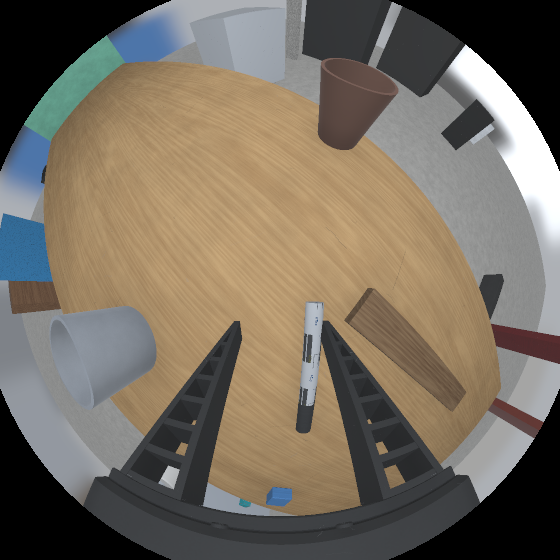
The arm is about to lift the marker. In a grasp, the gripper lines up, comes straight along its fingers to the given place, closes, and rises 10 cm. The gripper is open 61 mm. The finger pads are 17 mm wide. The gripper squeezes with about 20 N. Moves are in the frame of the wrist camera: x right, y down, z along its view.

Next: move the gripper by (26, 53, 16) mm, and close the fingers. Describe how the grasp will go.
It's held firmly, and lifts cleanly.
